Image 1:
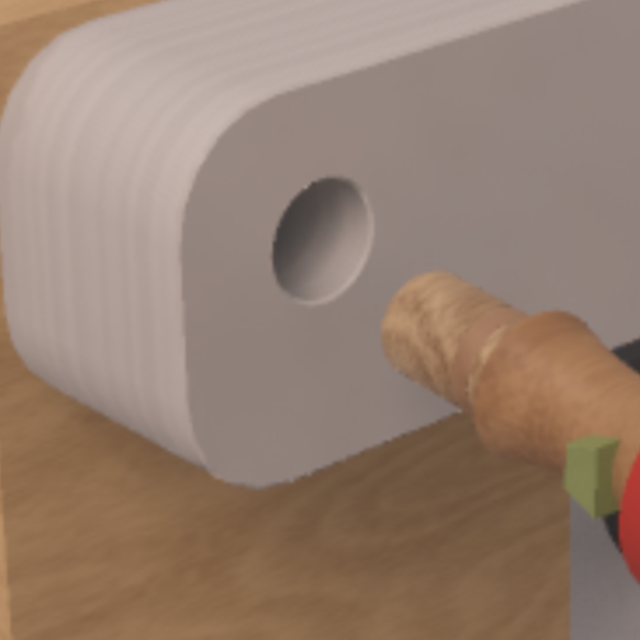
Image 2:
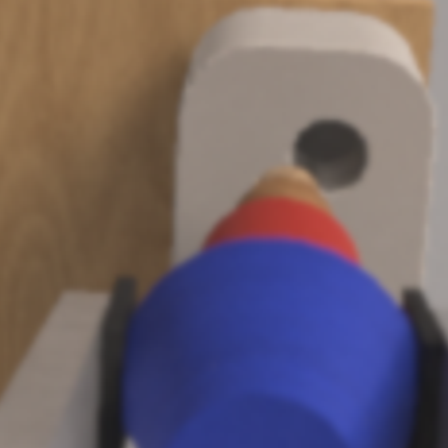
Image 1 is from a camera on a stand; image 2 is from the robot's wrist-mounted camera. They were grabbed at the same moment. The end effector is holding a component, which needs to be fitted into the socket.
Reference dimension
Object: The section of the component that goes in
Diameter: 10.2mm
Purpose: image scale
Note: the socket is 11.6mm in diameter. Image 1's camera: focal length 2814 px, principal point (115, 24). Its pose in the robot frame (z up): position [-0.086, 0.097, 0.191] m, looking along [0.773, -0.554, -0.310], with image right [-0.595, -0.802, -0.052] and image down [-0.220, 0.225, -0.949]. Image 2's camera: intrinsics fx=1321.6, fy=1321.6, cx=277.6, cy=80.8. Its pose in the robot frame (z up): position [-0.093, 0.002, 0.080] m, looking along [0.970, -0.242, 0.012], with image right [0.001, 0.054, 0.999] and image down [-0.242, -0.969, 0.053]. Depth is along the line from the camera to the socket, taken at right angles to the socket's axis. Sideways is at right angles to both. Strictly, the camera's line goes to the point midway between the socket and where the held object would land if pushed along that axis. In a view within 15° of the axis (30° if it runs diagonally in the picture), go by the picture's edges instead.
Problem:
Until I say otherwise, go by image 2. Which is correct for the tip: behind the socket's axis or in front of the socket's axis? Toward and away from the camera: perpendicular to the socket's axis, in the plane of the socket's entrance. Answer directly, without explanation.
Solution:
behind
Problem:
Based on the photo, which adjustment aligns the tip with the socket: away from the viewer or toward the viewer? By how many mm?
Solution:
3 mm toward
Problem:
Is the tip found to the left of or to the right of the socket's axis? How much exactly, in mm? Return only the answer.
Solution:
7 mm left
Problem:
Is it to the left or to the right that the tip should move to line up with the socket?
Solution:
right
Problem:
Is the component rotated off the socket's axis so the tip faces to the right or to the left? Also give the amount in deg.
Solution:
1° right
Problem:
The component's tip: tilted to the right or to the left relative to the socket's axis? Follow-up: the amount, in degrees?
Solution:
1° right
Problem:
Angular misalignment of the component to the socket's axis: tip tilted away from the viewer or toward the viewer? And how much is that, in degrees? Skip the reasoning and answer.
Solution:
5° away
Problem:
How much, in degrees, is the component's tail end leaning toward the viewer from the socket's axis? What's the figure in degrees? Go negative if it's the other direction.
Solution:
5
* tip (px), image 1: (423, 321)
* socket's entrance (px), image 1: (323, 241)
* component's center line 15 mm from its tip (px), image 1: (530, 382)
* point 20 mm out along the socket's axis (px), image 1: (475, 305)
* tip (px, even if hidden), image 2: (285, 199)
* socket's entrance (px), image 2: (329, 156)
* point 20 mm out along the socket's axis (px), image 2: (334, 200)
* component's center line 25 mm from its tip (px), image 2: (281, 248)
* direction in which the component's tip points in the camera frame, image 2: [0.03, -0.16, 0.99]
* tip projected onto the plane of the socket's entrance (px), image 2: (285, 180)
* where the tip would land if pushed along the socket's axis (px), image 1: (358, 292)
